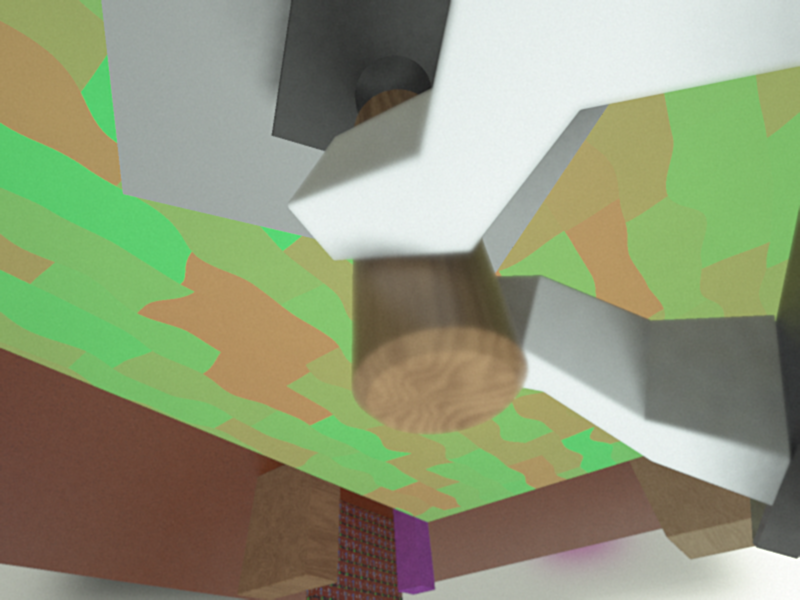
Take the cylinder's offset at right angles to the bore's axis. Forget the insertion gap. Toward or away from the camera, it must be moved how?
Away from the camera

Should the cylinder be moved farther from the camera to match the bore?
Yes

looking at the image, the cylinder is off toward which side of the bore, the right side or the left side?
the left side

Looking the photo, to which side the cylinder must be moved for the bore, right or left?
Right
